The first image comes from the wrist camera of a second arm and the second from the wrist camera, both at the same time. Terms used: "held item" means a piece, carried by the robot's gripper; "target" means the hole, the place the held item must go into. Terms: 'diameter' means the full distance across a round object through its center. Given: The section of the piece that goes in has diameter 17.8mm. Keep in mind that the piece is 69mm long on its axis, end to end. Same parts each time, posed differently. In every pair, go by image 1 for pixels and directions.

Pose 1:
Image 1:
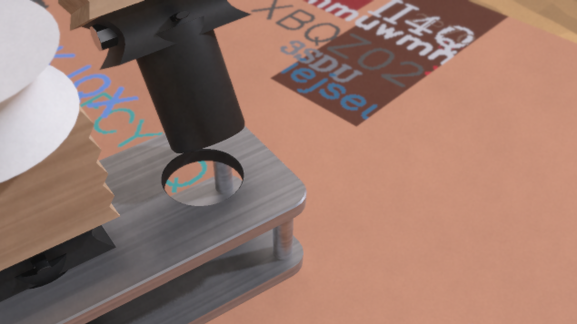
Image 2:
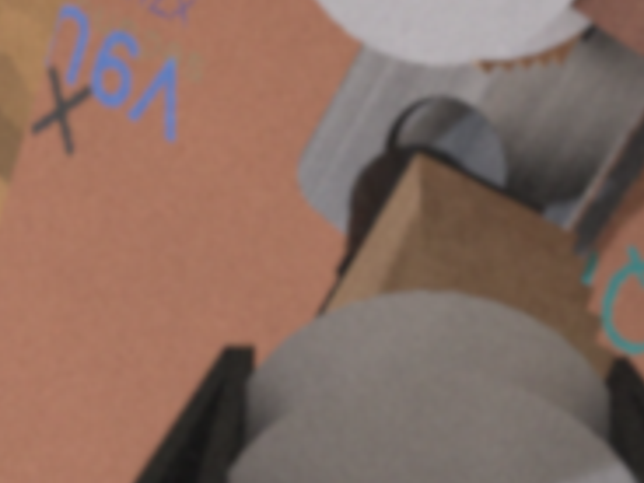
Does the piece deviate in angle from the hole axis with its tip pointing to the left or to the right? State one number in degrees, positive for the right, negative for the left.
14
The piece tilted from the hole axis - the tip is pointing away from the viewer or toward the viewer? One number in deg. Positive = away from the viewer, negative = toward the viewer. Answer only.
-29
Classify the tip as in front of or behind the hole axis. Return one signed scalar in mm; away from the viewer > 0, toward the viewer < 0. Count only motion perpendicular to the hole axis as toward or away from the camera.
3.4
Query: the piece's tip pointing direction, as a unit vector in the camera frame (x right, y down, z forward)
[0.32, 0.87, 0.38]

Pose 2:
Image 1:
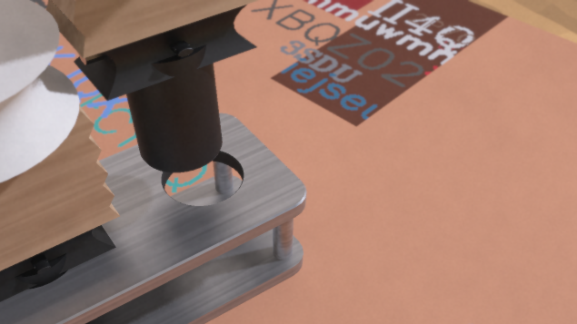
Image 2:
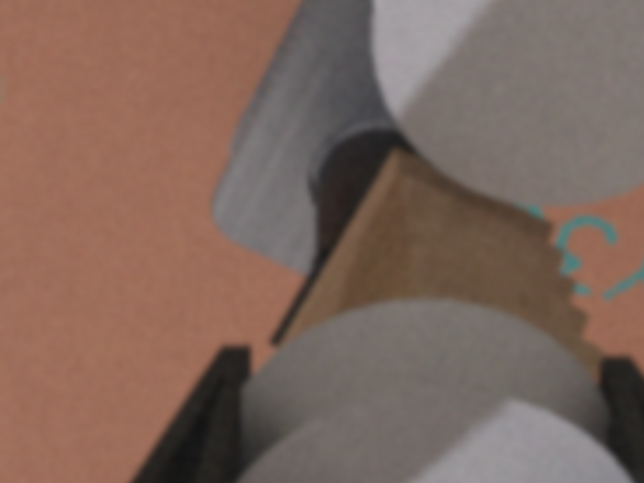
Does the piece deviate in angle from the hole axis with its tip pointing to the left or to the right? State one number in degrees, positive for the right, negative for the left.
1
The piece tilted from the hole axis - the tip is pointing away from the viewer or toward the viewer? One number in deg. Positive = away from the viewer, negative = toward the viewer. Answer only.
-5
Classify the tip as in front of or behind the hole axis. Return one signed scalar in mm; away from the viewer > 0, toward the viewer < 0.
-3.0
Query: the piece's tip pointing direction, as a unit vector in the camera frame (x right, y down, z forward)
[0.07, 0.69, 0.72]

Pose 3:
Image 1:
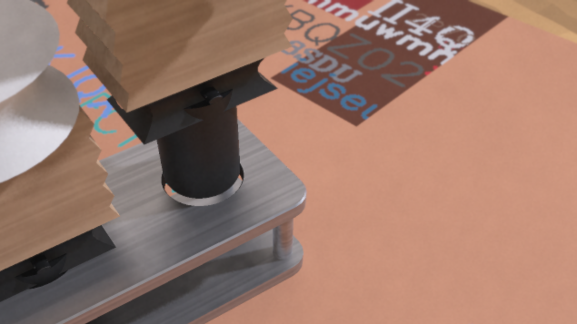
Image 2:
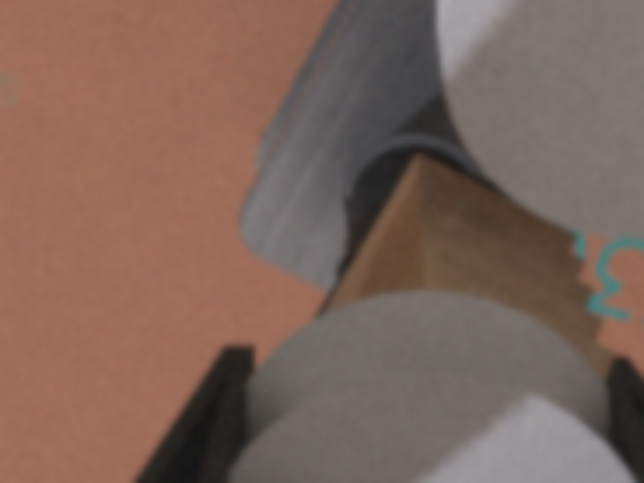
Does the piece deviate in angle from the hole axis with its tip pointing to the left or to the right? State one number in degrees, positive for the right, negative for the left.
0
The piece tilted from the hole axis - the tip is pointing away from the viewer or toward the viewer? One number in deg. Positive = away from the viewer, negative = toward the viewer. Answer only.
0
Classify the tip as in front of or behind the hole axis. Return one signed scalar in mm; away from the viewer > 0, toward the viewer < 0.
0.0
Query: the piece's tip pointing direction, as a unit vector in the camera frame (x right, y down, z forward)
[0.04, 0.63, 0.78]

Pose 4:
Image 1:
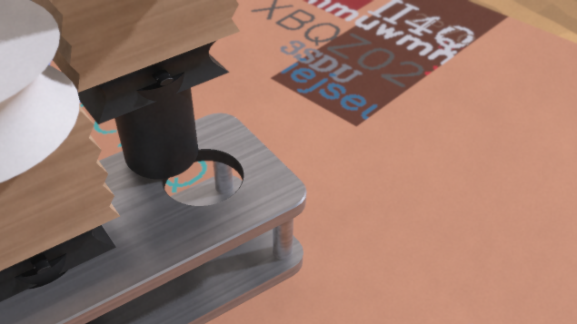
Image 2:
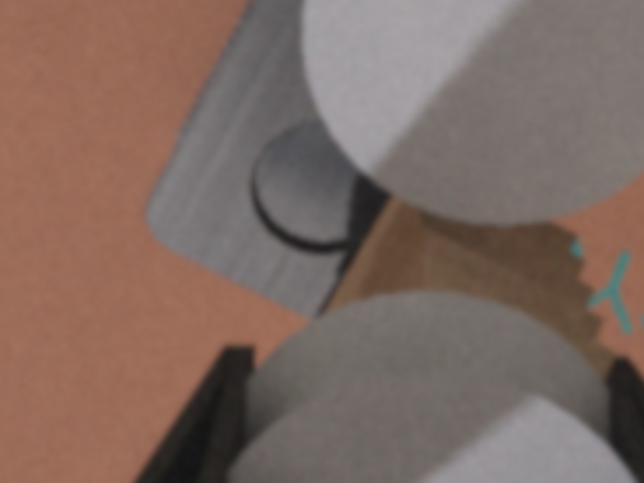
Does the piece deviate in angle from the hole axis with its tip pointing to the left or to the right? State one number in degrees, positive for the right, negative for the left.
0
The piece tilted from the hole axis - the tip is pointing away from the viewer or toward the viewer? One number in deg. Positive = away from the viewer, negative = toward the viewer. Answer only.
0
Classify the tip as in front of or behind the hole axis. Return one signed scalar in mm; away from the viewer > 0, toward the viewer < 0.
9.2
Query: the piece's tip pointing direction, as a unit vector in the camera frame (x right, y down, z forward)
[0.04, 0.63, 0.78]

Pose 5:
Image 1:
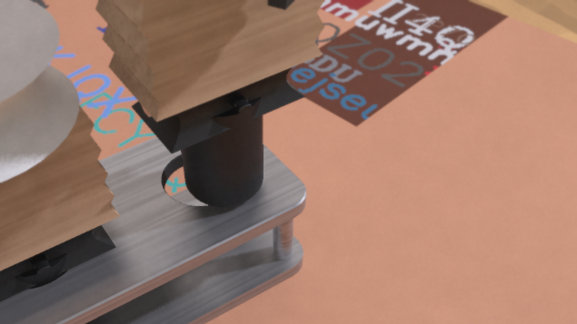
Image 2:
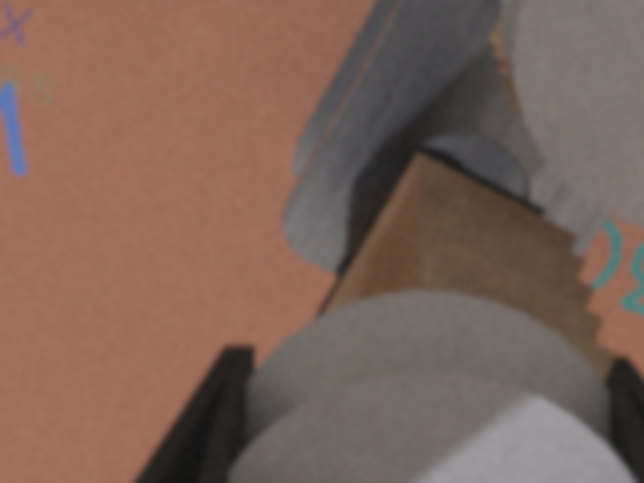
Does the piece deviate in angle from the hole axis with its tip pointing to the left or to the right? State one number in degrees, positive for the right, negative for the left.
-1
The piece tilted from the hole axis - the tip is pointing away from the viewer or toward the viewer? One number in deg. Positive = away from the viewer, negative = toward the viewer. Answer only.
0
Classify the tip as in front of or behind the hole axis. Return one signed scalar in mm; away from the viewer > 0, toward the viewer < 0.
-3.5
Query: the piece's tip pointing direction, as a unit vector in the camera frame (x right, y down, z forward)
[0.03, 0.63, 0.78]
